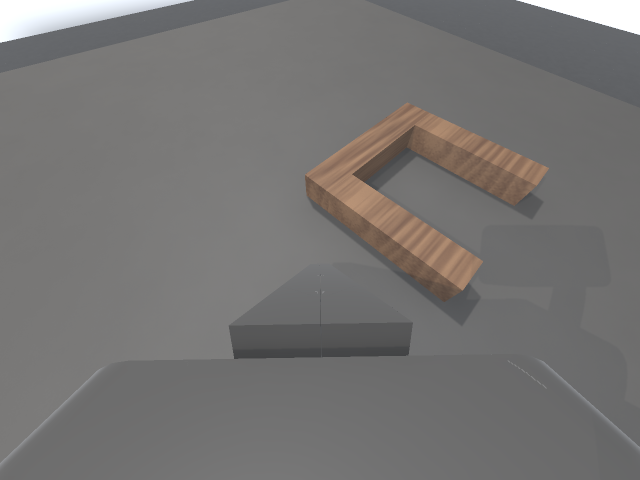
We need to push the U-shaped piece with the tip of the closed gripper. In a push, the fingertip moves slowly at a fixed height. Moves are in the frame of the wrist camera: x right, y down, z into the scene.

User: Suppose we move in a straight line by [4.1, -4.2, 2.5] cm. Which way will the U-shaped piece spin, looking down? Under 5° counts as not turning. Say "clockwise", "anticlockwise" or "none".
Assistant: none

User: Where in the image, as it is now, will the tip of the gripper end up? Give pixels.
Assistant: [375, 213]
